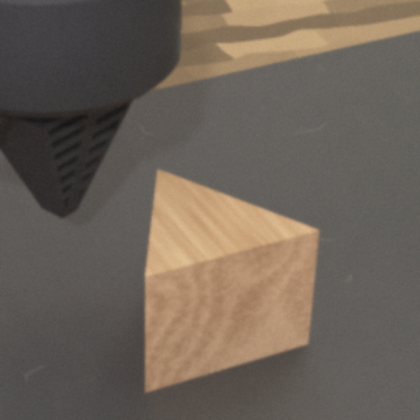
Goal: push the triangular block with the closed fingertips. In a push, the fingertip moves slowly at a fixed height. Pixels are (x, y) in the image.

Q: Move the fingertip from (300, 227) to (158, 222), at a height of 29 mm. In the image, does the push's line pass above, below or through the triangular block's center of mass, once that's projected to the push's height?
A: Above it

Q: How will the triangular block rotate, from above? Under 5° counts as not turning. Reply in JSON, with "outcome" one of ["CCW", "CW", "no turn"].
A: {"outcome": "CCW"}
